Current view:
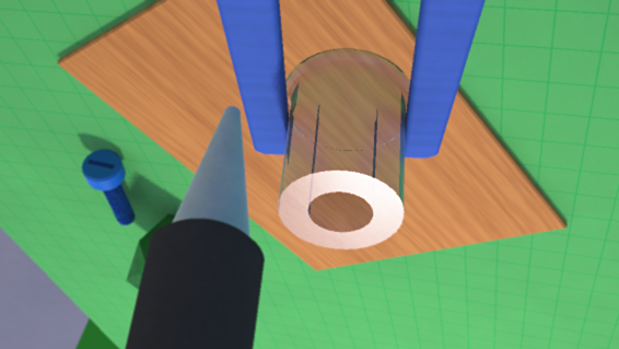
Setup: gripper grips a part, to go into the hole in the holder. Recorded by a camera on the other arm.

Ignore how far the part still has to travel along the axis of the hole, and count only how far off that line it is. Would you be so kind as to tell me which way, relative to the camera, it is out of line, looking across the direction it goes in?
Toward the camera

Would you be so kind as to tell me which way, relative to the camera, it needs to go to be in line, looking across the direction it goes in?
Away from the camera

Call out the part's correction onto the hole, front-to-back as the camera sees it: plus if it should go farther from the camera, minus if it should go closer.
+20.9 mm

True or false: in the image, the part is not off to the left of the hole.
False

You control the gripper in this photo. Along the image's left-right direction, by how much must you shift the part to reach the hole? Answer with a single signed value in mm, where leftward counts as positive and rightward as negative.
-16.3 mm

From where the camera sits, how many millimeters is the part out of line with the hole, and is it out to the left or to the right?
16.3 mm, to the left
